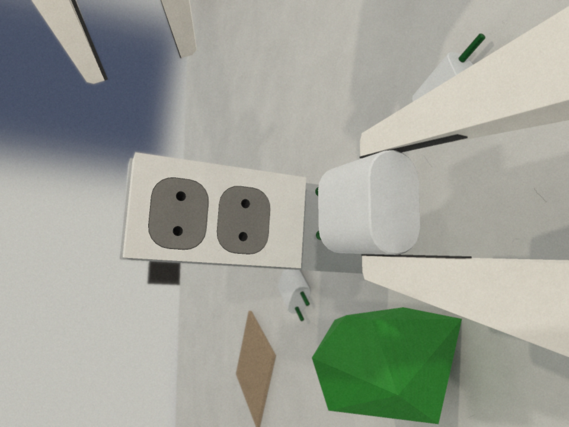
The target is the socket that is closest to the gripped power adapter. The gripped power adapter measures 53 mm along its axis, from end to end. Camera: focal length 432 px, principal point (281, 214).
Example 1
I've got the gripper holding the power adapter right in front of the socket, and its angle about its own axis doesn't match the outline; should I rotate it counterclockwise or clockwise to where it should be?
Rotate it 5° clockwise.
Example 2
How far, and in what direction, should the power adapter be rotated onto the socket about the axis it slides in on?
5 degrees clockwise
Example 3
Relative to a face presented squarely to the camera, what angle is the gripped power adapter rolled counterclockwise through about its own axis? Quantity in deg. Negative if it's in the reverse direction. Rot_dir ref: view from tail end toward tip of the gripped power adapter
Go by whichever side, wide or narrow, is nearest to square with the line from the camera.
-9
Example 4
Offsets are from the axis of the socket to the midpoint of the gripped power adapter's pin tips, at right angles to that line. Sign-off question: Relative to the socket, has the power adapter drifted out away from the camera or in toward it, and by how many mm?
Out away from the camera, 12 mm
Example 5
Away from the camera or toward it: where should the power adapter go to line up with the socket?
Toward it
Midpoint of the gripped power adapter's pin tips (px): (319, 213)
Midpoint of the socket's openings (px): (244, 220)
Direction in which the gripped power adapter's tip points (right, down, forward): [-0.38, 0.07, 0.92]
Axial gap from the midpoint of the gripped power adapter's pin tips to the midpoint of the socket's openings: 69 mm
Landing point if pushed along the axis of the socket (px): (265, 223)
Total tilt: 1°
